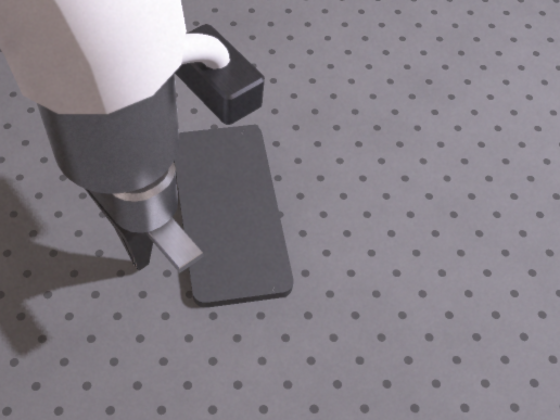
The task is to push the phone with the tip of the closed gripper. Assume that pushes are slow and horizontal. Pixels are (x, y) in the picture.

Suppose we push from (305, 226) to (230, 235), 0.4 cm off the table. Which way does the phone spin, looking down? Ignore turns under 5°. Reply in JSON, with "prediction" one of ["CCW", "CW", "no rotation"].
{"prediction": "CW"}
